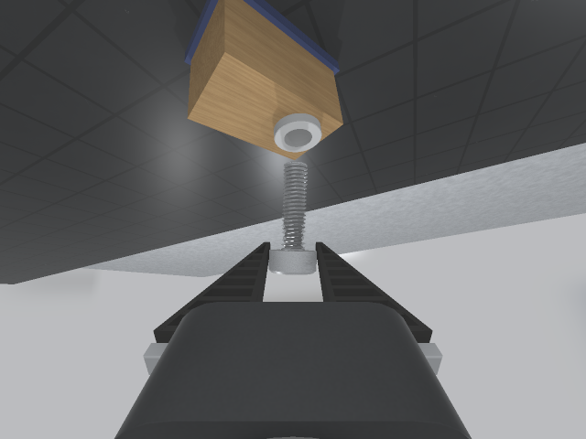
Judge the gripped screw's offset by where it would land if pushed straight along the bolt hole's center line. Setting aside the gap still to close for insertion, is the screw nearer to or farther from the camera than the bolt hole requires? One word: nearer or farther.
farther

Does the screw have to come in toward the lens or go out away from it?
in

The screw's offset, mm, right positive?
-3 mm

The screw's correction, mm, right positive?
3 mm

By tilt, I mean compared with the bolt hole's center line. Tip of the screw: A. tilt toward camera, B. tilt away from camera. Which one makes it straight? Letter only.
B

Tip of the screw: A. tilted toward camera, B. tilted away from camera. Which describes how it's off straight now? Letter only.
A

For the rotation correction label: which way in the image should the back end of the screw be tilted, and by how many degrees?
Right, 8°

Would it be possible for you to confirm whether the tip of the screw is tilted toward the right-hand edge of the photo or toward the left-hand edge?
It is tilted toward the right-hand edge.
